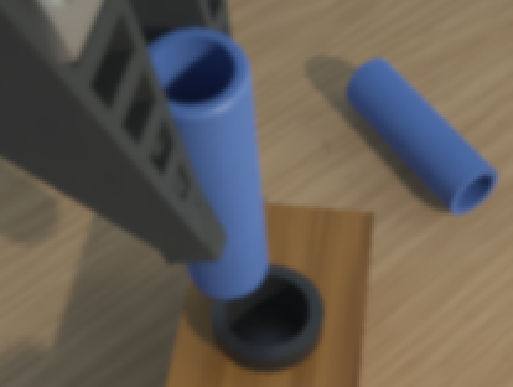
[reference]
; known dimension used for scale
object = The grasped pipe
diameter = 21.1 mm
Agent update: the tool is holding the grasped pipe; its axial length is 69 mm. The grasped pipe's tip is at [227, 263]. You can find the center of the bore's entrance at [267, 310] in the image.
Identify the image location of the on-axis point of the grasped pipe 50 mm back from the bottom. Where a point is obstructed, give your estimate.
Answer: [204, 137]
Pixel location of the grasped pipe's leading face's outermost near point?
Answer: [230, 298]
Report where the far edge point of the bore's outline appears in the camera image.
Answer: [263, 275]
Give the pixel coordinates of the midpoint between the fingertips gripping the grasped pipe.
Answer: [213, 196]
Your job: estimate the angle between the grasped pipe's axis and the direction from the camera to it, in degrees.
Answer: 31°
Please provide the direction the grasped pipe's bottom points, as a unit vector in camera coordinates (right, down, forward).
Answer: [0.02, 0.38, 0.92]
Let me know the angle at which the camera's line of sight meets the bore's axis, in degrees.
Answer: 34°
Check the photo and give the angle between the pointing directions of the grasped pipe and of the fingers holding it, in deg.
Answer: 19°
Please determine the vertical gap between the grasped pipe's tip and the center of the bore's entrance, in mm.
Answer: 19.0 mm
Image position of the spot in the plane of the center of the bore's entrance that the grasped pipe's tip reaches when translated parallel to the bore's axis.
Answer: [232, 304]
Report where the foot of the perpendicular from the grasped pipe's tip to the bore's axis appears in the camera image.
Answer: [265, 269]
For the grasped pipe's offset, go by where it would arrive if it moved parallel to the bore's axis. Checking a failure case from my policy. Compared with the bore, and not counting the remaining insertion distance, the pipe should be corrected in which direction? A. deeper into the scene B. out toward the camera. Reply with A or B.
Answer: B
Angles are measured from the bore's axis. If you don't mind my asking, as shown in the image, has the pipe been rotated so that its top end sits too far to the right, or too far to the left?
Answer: Its top end sits 2° too far to the left.
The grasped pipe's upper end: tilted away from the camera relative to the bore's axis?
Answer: no
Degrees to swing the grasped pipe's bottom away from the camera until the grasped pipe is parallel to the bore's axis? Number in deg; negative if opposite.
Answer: -7
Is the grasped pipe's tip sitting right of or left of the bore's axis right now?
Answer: left
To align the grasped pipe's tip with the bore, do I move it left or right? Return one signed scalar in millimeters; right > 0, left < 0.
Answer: 9.7
